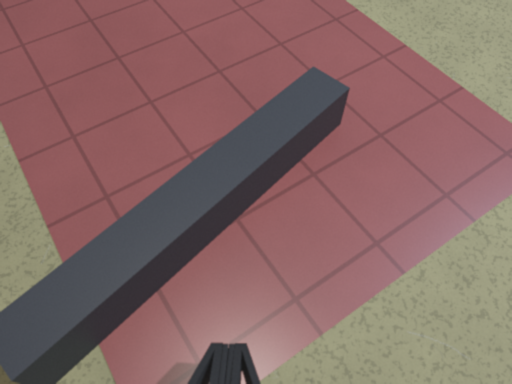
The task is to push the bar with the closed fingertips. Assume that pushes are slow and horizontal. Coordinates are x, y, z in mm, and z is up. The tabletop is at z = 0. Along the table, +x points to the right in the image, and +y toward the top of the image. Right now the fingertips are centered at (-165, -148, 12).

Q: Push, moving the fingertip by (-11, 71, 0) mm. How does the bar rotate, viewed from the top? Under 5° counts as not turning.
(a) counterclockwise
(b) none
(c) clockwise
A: b

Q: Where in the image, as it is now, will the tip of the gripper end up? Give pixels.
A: (209, 182)
